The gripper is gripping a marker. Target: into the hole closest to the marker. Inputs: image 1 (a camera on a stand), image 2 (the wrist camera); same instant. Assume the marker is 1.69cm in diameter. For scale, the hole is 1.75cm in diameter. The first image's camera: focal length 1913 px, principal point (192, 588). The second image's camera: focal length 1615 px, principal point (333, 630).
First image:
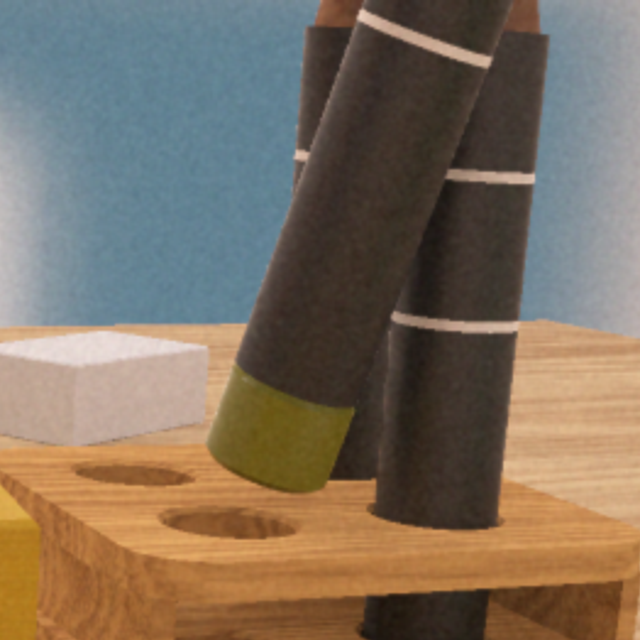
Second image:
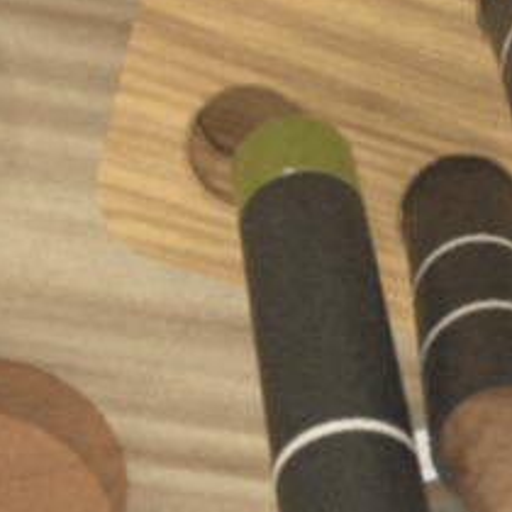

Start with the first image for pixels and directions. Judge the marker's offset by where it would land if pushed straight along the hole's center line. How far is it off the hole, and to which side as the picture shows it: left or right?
3.9 mm to the right
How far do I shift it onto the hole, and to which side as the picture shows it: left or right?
3.9 mm to the left
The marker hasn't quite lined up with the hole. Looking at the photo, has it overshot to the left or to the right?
It has overshot to the right.
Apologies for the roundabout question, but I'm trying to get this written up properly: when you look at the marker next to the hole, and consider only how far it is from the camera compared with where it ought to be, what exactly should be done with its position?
Move it closer to the camera
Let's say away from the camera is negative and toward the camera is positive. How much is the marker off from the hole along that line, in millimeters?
-4.4 mm
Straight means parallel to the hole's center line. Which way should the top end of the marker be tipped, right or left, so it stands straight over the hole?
It should be tipped left.
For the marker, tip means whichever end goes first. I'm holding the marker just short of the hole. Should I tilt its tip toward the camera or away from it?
Toward the camera.
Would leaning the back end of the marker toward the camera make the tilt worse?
Yes
